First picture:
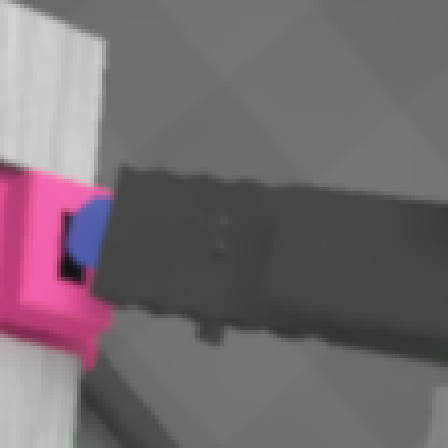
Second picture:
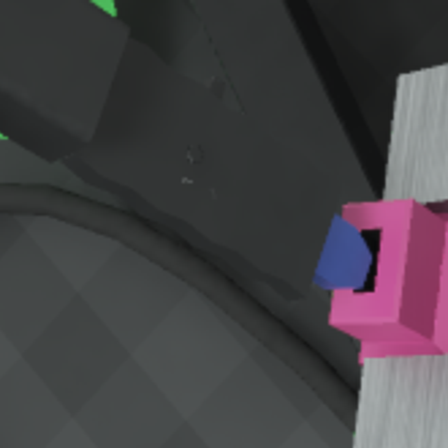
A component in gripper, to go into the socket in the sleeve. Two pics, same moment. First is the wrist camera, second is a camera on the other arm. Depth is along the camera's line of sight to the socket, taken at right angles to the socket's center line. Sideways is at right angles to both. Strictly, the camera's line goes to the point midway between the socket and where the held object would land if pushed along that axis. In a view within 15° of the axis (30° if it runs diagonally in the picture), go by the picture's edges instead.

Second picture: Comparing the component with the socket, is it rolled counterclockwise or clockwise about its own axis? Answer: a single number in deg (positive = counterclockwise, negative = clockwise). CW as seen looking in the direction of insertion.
-5
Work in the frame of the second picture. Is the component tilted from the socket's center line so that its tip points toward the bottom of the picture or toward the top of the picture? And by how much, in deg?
Down, 2°
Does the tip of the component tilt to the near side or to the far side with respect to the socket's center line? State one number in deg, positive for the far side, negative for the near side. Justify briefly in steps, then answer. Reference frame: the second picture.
If it were straight, the component would be seen about 39° from end-on
It's seen about 62° from end-on
Its back end leans 62 - 39 = 23° to the far side, so its tip points to the near side
Answer: -23
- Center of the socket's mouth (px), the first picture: (73, 248)
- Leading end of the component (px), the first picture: (75, 230)
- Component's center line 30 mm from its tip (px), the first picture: (373, 276)
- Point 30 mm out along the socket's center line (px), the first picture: (254, 146)
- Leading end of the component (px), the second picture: (363, 273)
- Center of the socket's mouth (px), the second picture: (367, 260)
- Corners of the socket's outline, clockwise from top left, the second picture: (360, 229), (382, 228), (374, 292), (353, 293)
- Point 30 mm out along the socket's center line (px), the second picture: (86, 91)
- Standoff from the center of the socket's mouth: 0.5 mm
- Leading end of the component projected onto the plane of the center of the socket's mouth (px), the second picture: (367, 275)
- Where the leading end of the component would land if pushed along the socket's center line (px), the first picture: (73, 231)
